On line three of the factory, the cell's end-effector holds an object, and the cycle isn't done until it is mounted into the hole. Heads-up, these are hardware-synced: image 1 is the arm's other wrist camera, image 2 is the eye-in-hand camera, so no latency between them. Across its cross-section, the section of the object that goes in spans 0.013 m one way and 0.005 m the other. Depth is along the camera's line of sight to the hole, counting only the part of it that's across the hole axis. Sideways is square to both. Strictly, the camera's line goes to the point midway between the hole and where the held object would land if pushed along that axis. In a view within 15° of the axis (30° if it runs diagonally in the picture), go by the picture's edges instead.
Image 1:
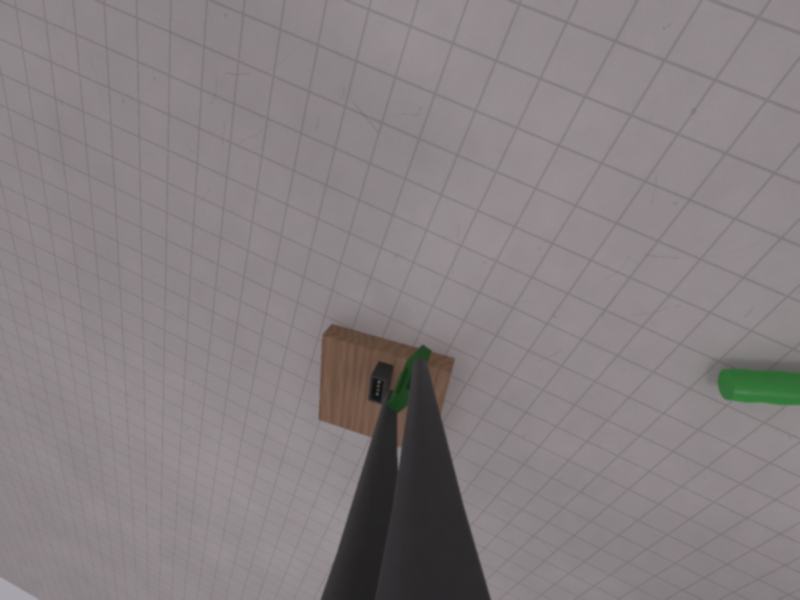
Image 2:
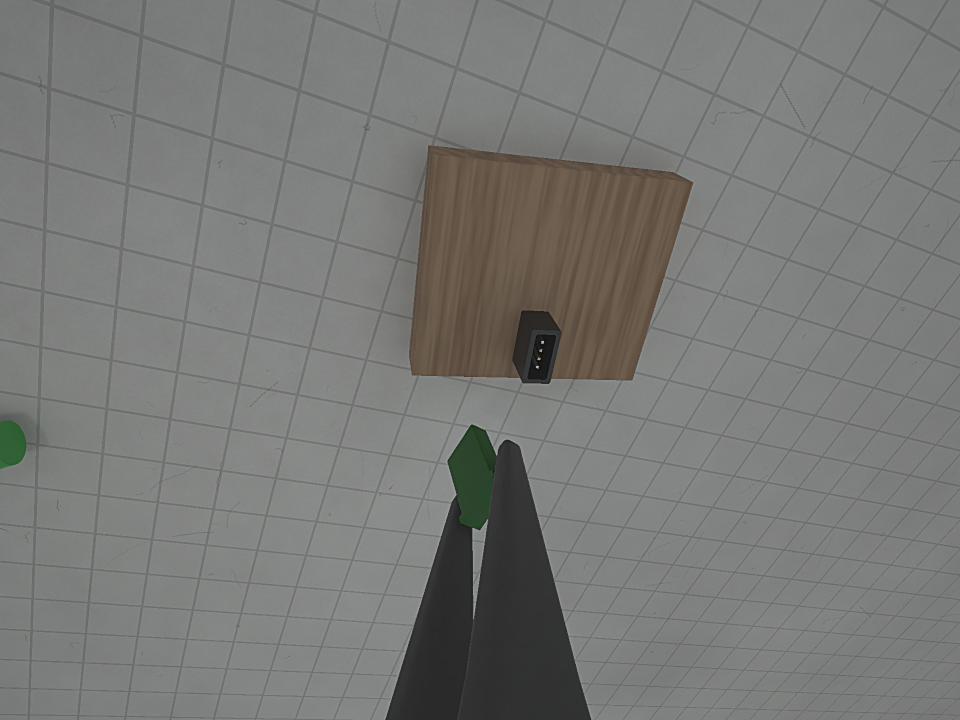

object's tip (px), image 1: (419, 355)
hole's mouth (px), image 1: (376, 390)
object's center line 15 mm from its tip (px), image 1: (409, 380)
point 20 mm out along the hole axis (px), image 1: (361, 420)
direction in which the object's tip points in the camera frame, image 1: [0.29, -0.54, 0.79]
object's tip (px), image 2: (466, 445)
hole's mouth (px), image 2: (541, 357)
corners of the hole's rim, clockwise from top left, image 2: (536, 334), (556, 335), (546, 379), (526, 379)
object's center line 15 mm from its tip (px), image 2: (477, 476)
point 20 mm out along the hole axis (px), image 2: (565, 401)
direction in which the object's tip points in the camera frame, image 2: [-0.20, -0.36, 0.91]
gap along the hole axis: 1.7 mm
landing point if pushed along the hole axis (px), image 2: (465, 442)
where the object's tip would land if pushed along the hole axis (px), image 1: (420, 353)

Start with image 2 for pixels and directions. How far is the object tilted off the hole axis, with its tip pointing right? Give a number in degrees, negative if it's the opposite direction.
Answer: -3.8

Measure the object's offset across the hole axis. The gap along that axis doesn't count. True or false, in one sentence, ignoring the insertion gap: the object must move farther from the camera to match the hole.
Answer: False, it must not move farther from the camera.

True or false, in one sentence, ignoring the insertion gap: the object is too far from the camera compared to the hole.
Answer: True, it is too far from the camera.

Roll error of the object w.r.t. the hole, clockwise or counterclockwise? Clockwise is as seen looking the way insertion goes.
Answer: clockwise

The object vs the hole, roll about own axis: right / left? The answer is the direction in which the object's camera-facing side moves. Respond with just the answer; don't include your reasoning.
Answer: right

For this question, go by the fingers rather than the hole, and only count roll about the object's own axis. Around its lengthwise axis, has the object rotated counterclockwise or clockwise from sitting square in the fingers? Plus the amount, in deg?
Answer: 0.0°

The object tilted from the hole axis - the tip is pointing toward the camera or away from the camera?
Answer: away

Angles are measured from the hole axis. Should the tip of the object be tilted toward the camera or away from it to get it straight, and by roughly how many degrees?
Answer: Toward the camera, 7.3°
